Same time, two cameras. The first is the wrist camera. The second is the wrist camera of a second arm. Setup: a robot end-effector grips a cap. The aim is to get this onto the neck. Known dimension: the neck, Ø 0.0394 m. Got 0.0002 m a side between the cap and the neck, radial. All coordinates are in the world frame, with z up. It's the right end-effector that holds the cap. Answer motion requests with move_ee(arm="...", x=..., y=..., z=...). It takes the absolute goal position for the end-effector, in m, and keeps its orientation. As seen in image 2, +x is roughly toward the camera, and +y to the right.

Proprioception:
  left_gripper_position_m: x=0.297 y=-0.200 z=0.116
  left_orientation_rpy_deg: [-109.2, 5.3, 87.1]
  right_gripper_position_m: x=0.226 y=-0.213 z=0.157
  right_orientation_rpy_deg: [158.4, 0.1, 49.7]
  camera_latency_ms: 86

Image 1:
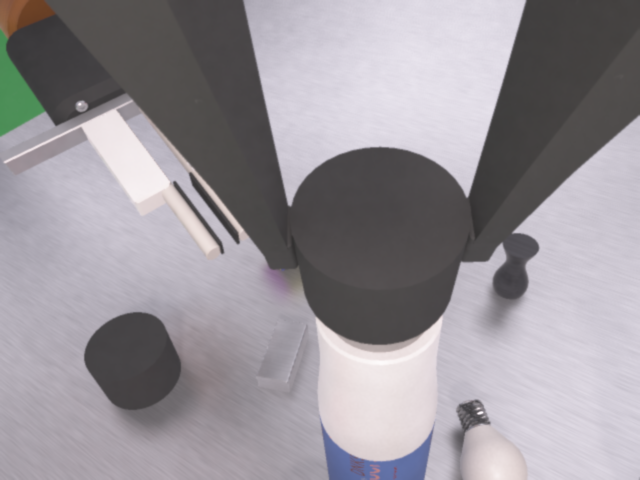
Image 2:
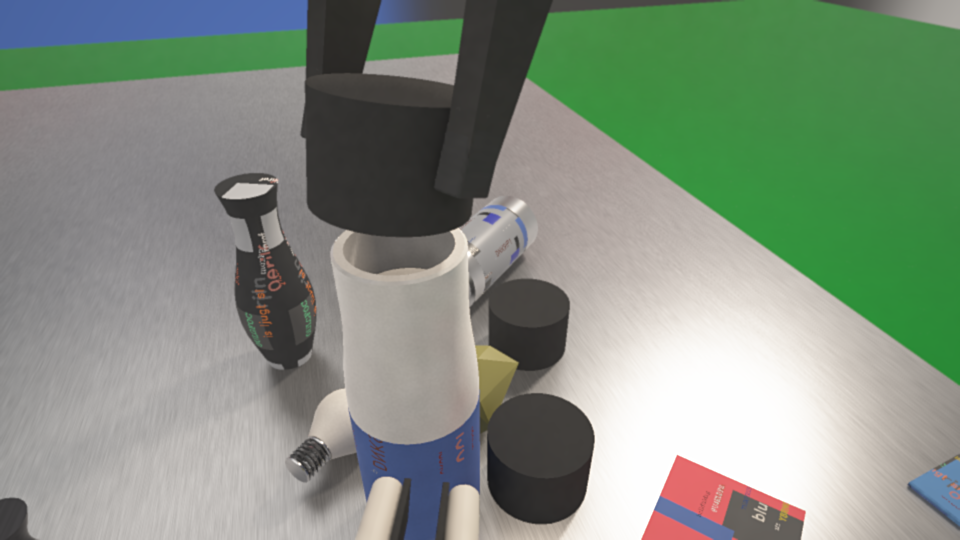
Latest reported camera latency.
86 ms
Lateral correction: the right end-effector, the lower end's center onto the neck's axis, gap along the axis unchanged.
move_ee(arm="right", x=0.224, y=-0.212, z=0.157)
